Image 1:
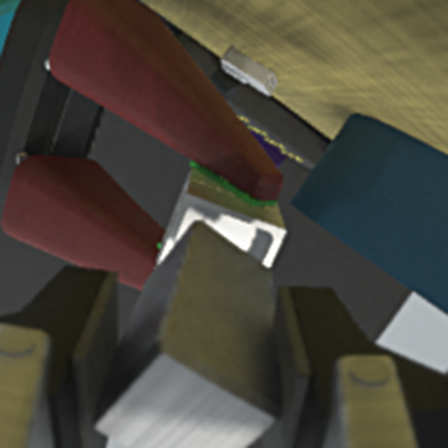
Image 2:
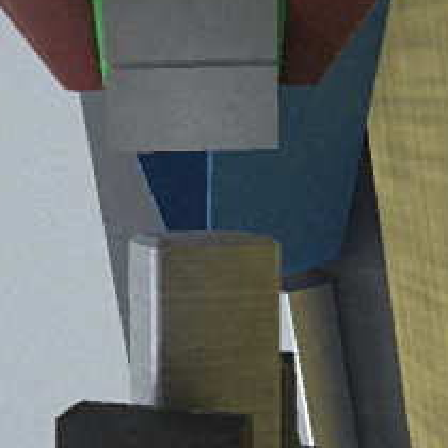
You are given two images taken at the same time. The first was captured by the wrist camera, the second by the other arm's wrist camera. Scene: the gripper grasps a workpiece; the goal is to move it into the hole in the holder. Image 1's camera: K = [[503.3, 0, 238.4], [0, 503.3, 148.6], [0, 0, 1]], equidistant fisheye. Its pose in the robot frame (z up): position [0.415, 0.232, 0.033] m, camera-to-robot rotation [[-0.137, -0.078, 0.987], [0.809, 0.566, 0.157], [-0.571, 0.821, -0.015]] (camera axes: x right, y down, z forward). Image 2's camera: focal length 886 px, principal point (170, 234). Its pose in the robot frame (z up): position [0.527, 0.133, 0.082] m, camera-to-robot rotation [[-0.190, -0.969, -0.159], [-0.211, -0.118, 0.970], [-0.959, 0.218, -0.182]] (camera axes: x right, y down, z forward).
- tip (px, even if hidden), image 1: (208, 276)
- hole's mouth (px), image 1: (217, 258)
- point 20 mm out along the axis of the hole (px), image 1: (216, 304)
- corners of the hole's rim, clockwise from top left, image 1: (190, 202), (277, 234), (241, 308), (159, 280)
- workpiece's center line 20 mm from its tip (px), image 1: (198, 332)
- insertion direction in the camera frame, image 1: [-0.04, -0.22, 0.98]
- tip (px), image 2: (201, 234)
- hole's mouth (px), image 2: (192, 148)
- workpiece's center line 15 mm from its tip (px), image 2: (201, 337)
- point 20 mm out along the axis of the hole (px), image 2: (194, 285)
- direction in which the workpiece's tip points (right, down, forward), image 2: [-0.01, -1.00, -0.07]
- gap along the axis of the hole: 12.2 mm
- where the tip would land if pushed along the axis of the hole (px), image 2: (199, 148)
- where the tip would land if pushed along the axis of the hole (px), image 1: (209, 250)
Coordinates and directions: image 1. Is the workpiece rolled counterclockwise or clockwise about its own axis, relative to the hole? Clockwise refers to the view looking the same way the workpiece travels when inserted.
clockwise
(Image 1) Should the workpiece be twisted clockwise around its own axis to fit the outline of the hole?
no
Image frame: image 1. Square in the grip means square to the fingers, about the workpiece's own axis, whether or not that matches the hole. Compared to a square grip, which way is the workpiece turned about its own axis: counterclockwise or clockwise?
clockwise
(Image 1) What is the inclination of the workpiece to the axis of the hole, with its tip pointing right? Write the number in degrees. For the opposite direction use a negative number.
3.4
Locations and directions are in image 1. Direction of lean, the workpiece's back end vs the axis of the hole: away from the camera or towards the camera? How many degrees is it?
0.5 degrees towards
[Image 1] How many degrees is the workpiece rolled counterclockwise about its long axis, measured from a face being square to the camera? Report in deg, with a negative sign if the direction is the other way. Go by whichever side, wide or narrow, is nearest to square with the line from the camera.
-27.0
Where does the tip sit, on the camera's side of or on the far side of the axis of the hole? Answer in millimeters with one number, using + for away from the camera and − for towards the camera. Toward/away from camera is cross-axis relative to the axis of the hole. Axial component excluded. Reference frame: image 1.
-1.7
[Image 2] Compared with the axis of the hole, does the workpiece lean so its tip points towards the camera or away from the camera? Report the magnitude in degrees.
3.4 degrees away
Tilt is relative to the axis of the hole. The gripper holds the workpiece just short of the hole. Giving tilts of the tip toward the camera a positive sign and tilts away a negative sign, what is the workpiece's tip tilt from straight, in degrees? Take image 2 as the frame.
-3.4°
